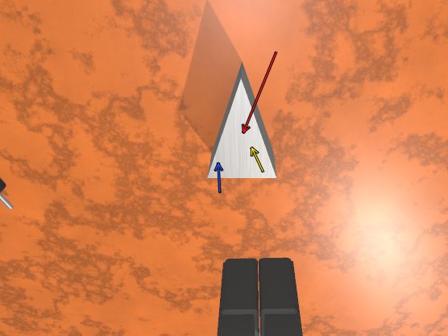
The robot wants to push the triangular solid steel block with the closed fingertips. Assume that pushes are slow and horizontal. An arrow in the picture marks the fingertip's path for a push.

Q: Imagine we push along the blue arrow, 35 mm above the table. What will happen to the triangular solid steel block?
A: It slides, and turns clockwise by about 10° (seen from above).
